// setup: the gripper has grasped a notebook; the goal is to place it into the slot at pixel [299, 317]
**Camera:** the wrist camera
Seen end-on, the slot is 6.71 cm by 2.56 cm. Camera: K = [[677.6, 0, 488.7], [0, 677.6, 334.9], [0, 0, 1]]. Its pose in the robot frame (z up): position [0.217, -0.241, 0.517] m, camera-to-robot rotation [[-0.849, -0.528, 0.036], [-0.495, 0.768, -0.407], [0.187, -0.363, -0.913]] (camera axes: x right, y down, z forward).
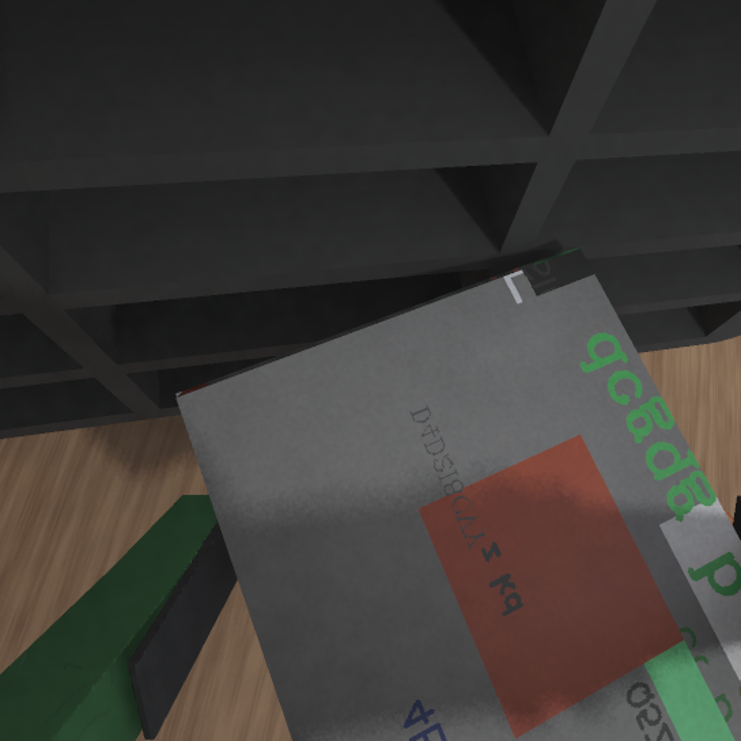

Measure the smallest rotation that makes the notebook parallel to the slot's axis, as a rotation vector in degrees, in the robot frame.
[0, 0, -14]
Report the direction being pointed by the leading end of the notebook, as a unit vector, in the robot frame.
[0.83, -0.56, 0.00]
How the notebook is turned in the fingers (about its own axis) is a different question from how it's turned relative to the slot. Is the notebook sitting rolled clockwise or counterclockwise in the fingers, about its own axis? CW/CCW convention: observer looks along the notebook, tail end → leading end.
Clockwise
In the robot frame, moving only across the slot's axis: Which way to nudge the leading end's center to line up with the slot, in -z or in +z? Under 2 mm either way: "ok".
-z
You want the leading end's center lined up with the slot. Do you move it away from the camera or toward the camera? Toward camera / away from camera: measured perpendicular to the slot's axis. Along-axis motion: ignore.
Away
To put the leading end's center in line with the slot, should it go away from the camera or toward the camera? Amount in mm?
8.8 mm away
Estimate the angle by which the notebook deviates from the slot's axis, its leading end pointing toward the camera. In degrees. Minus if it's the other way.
1
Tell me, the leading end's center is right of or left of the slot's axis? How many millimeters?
15.2 mm right
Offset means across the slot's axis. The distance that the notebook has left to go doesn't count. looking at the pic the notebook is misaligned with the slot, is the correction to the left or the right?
to the left
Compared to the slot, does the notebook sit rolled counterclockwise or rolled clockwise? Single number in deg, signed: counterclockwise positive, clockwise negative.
2
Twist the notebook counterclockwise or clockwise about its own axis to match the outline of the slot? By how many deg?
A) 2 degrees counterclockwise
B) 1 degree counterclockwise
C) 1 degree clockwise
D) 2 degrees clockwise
D
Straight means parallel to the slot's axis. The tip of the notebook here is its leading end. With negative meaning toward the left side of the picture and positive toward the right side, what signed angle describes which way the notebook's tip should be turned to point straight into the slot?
+14°
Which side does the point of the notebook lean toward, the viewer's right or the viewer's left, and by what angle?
The viewer's left, 14°
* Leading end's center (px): (392,338)
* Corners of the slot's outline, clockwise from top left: (62,309), (493,268), (469,323), (116,364)
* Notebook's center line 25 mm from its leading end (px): (453,475)
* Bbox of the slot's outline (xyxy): [62, 268, 493, 364]
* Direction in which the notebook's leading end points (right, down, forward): [-0.42, -0.87, 0.26]
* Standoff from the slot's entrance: 9.4 mm
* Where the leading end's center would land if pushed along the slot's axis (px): (384,287)
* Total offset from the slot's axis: 17.5 mm
